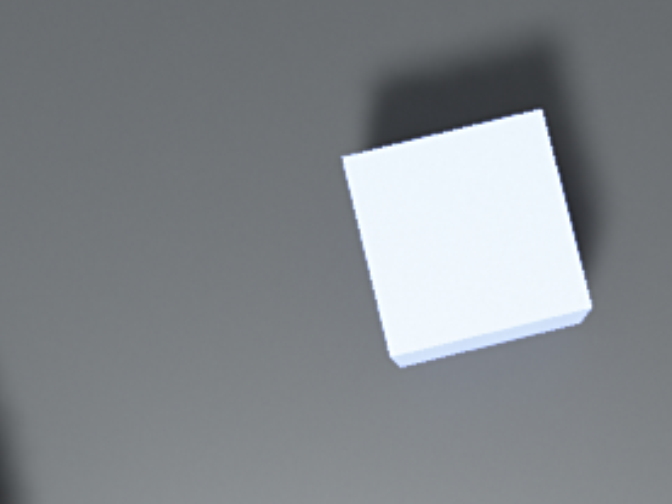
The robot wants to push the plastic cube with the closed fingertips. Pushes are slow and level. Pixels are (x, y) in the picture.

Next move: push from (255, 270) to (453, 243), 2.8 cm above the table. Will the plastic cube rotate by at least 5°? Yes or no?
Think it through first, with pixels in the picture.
In the picture, it goes mostly right.
The center of mass is at (467, 244). Projected to the push's height, it's at (467, 239).
The push's line passes through the center of mass.
Pushing right, through the center of mass, slides it with almost no turn.
Answer: No
